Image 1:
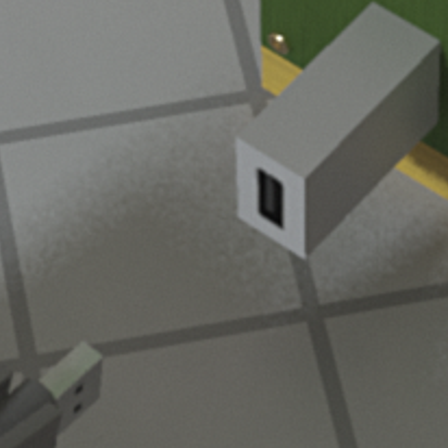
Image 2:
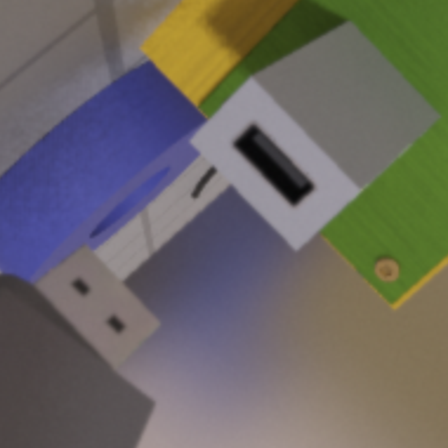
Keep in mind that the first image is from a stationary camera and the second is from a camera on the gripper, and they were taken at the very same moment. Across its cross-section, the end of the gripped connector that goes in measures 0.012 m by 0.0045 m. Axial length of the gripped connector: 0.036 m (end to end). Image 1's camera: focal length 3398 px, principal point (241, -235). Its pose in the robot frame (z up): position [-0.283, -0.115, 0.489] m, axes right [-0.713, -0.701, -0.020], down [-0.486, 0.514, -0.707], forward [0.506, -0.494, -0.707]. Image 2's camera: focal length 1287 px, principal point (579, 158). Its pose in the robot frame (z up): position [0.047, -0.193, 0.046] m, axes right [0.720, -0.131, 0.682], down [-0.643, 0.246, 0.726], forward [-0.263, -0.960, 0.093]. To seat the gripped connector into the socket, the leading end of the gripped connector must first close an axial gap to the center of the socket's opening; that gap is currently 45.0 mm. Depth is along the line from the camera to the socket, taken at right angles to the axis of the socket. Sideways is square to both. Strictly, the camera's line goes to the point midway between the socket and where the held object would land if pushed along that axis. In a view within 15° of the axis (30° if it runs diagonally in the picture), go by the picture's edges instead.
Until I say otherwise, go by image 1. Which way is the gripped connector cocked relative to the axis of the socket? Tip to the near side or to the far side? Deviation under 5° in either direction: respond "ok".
ok
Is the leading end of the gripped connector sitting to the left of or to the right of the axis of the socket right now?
left
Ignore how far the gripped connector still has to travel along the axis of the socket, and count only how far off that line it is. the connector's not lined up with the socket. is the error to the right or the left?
to the left
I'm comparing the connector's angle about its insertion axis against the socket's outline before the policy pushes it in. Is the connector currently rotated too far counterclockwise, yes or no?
No.
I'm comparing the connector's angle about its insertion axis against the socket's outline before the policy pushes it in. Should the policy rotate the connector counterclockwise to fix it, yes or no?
Yes.
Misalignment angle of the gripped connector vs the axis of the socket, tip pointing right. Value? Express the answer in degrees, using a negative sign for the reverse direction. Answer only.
3
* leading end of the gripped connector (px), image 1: (92, 368)
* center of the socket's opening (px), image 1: (270, 198)
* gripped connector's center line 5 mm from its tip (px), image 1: (71, 387)
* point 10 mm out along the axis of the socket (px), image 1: (233, 236)
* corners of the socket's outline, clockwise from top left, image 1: (258, 167), (282, 182), (283, 229), (259, 214)
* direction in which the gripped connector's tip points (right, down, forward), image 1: [0.65, -0.51, 0.57]
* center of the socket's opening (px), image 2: (274, 165)
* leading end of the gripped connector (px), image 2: (111, 293)
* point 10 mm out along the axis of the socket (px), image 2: (242, 188)
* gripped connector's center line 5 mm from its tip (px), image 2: (88, 313)
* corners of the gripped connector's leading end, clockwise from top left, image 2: (59, 264), (86, 241), (162, 323), (135, 344)
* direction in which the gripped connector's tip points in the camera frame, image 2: [0.15, -0.33, 0.93]
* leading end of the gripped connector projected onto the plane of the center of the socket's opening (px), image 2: (282, 165)
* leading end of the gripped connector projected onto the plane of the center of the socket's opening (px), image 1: (266, 193)
